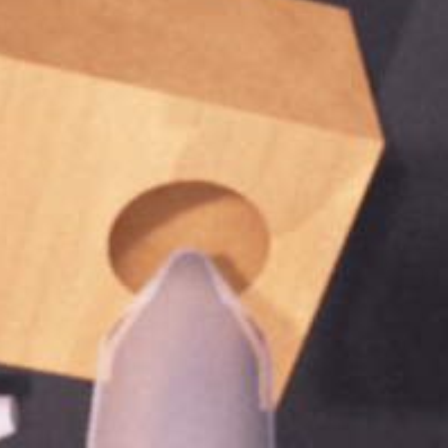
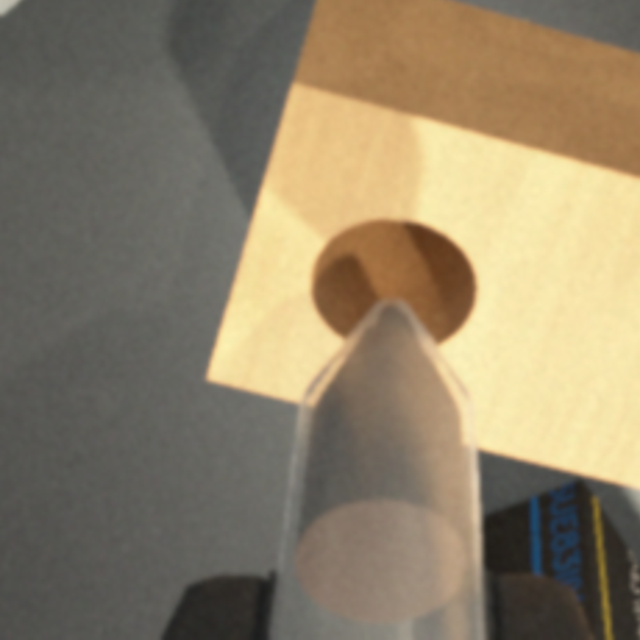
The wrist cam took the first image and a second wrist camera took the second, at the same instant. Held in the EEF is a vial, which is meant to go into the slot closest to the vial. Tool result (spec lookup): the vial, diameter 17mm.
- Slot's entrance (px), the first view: (188,246)
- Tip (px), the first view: (189,260)
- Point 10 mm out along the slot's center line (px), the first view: (190,308)
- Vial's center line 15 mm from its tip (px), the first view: (185,361)
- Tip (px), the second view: (391,314)
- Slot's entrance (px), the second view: (393,288)
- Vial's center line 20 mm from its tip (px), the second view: (385,454)
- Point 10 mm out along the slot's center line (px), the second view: (387,350)
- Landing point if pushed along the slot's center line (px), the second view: (393,294)
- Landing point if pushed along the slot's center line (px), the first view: (189,241)

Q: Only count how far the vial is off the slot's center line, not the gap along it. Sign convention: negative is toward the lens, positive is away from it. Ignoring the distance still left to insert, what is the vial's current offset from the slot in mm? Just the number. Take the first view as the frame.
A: -0.8

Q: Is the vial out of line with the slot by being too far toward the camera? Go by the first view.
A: Yes

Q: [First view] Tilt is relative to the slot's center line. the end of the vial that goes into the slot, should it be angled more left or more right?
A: left

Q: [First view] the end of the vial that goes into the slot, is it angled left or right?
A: right

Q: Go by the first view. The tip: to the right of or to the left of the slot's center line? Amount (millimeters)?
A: 0.0 mm
